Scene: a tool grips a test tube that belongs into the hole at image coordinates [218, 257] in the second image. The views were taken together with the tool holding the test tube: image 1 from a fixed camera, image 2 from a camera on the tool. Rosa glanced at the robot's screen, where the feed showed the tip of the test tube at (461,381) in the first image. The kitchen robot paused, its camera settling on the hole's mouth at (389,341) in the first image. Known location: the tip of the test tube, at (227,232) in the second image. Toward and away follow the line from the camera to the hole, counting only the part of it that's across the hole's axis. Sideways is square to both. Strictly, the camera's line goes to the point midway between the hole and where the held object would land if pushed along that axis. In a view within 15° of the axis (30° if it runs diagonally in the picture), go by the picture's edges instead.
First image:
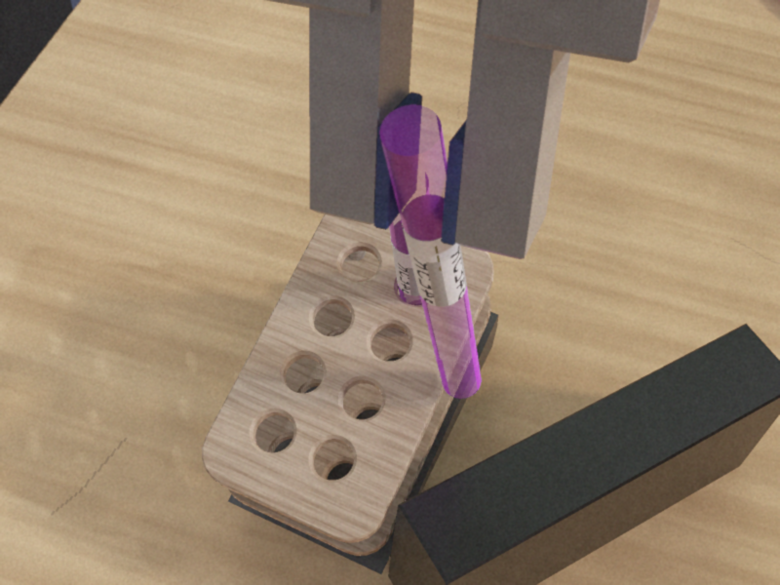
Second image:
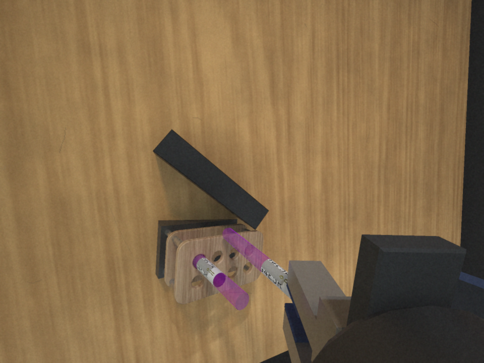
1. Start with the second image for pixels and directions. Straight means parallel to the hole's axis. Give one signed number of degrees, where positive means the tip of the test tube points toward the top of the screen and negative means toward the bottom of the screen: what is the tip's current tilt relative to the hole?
7
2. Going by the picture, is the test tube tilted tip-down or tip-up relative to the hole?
tip-up
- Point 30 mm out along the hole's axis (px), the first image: (380,294)
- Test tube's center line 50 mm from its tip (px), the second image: (269,268)
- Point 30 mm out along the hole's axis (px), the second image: (241,274)
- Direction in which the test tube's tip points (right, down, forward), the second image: [-0.53, -0.19, 0.83]
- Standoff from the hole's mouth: 4.8 mm
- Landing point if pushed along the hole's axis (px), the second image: (223,231)
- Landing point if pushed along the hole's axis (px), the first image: (461,387)
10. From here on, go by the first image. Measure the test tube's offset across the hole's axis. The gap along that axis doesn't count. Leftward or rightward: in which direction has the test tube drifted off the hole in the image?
Rightward
